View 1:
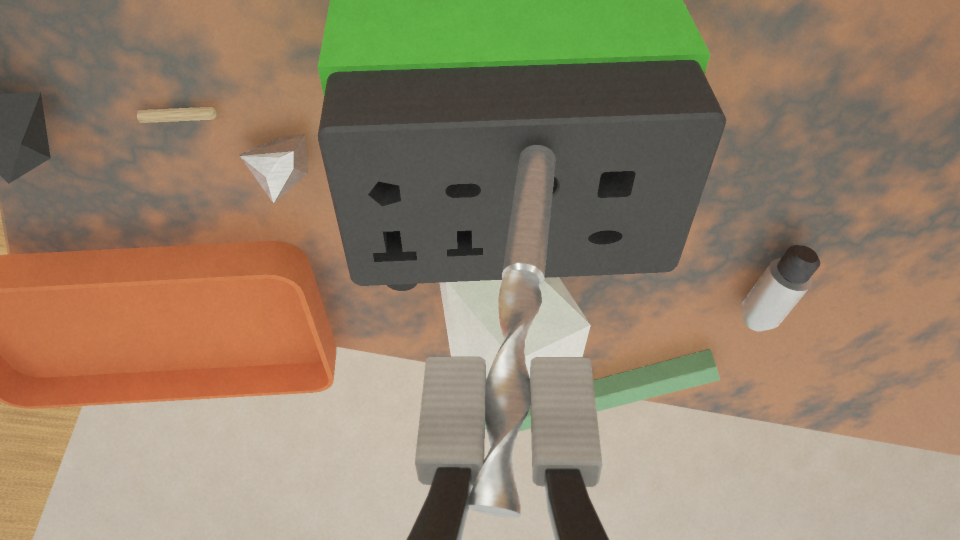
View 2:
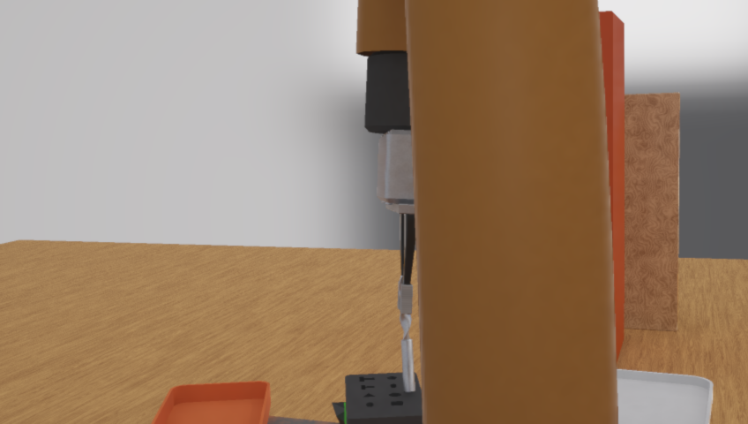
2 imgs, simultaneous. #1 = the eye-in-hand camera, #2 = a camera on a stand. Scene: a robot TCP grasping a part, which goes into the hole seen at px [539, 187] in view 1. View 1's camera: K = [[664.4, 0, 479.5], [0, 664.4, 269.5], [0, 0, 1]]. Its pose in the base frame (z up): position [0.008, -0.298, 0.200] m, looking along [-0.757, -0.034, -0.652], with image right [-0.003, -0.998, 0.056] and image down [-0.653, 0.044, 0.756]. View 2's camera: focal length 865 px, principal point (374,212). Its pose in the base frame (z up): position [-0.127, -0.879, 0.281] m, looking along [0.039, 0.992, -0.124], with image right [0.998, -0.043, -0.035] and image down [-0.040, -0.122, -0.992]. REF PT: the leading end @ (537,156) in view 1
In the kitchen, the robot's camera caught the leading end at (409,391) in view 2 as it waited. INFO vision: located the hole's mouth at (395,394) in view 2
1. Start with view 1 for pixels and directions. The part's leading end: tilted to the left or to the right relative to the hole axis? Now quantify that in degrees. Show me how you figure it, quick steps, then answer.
Leading end at (537,156)
50 mm back along its center line: (514,346)
If it were straight, that would be at (571,346)
The difference has a component of 55.7 px to the left
At about 5.89 px/mm, that's 55.7 / 5.89 = 9.5 mm
Its back end leans asin(9.5 / 50) = 11° that way, so its leading end points to the right
=> Right, 11°
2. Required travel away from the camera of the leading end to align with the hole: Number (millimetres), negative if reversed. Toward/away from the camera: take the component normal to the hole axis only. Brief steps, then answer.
View 1: leading end at (537,156), hole at (539,187)
View 2: leading end at (409,391), hole at (395,394)
Let g be the gap along the axis, d the offset away from view 1's camera, and s the offset to the right in view 1
s ≈ 0.7 mm
In view 1 it looks -6.7 mm out along the axis: 0.68 g + 0.73 d = -6.7
In view 2 it looks 1.3 mm out along the axis: 0.95 g - 0.08 d - 0.32 s = 1.3
Solving: g = 0.8 mm, d = -9.9 mm
=> 9.9
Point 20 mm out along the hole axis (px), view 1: (550,251)
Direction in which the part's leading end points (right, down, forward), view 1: [0.14, -0.76, 0.64]
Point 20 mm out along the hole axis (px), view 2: (394,365)
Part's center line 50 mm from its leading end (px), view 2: (405,317)
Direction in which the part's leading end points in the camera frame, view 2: [0.05, 1.00, -0.07]
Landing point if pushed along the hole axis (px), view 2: (409,393)
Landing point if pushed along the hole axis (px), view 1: (537,154)
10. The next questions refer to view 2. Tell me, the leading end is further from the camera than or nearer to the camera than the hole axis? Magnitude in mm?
Further, 1.8 mm
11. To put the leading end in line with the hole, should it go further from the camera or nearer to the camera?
Nearer
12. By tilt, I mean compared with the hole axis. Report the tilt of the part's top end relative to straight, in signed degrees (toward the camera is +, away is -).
-11°
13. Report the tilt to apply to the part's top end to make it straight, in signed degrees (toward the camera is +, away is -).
+11°
